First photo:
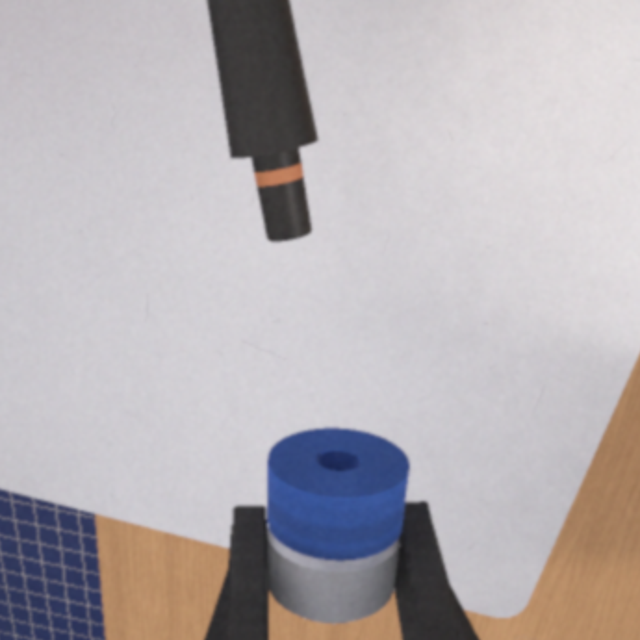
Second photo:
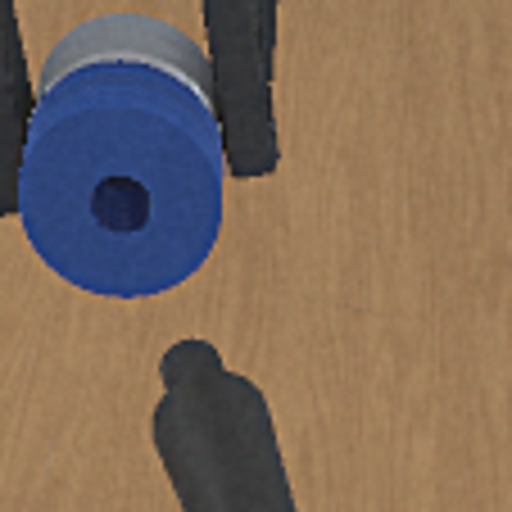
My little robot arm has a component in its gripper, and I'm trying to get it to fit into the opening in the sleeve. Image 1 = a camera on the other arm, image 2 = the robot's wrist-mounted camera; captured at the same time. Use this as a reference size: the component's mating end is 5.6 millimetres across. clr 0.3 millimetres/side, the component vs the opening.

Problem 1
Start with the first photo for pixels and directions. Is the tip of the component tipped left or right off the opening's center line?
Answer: right

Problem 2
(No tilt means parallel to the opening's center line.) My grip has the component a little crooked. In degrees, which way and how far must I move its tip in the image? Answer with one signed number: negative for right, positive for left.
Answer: 12°

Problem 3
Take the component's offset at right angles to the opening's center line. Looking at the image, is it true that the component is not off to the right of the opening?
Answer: Yes

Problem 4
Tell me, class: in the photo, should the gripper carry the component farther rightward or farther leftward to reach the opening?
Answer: It should carry it farther rightward.
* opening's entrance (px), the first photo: (338, 459)
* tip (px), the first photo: (289, 235)
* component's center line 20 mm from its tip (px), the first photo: (254, 37)
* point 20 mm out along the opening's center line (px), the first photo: (347, 322)
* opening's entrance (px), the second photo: (120, 206)
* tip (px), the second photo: (190, 365)
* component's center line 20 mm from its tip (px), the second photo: (235, 495)
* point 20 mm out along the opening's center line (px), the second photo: (109, 310)
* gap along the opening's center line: 30.2 mm
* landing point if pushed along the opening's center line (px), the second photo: (196, 201)
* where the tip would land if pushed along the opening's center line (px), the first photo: (285, 457)

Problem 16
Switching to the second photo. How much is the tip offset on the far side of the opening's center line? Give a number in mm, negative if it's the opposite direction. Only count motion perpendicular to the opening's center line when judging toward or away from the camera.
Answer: -1.4

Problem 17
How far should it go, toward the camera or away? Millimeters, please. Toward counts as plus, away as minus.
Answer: -1.4 mm
